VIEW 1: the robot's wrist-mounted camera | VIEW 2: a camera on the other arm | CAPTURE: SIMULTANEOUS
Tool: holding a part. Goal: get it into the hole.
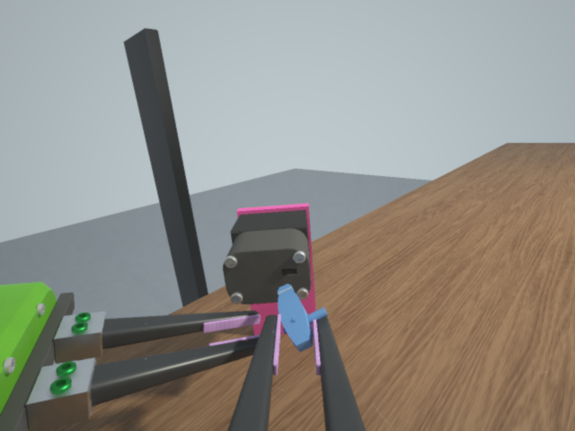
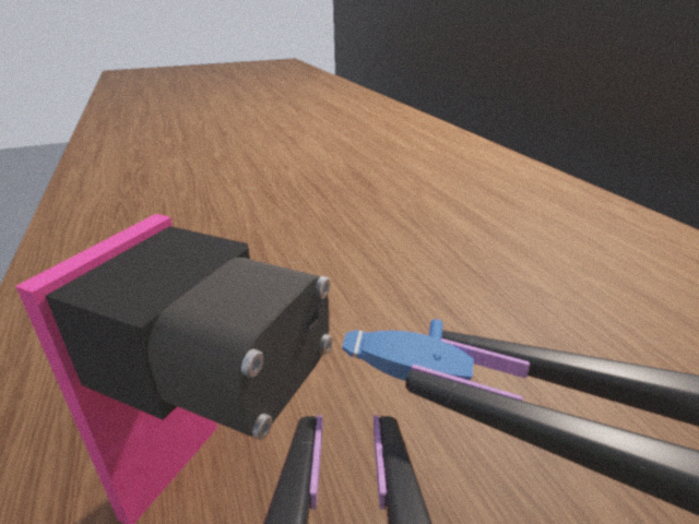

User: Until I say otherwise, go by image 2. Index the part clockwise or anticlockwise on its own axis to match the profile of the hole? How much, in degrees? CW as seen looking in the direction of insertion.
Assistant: Clockwise, 17.2 degrees

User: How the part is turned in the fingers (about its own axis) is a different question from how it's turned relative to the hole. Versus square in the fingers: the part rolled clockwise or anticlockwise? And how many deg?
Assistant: Anticlockwise, 20.5 degrees

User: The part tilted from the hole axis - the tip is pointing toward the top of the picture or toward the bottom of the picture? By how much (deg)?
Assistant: Down, 2.5 degrees

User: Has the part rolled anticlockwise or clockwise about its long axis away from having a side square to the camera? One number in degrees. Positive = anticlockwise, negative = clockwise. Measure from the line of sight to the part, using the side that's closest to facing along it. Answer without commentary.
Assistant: -30.5

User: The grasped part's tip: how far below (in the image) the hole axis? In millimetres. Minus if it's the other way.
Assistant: 3

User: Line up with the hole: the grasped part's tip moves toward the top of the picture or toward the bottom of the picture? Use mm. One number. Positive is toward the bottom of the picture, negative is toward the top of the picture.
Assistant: -3

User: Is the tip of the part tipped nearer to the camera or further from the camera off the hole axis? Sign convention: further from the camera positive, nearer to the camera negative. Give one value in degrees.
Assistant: -17.0

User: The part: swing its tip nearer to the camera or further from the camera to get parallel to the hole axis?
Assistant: Further
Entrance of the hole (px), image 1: (289, 271)
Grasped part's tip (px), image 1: (284, 286)
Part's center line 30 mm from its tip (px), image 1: (299, 330)
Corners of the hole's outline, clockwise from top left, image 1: (281, 269), (296, 268), (297, 274), (281, 275)
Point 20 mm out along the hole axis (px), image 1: (288, 291)
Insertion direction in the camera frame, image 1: [0.00, -0.31, 0.95]
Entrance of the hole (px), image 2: (312, 321)
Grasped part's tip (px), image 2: (344, 340)
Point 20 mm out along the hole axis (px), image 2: (371, 338)
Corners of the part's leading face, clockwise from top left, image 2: (346, 332), (345, 335), (341, 349), (342, 346)
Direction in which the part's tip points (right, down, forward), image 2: [-0.97, -0.22, 0.08]
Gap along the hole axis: 12 mm
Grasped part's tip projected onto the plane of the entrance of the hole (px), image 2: (308, 330)
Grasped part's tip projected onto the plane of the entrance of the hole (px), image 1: (284, 275)
